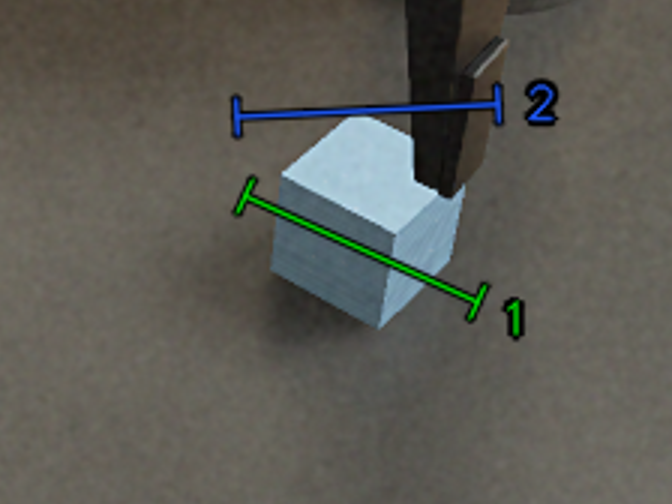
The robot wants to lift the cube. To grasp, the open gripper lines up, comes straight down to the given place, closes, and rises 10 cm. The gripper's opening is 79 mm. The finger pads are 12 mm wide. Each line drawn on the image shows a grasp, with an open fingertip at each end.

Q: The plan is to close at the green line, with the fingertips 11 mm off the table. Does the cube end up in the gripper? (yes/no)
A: yes
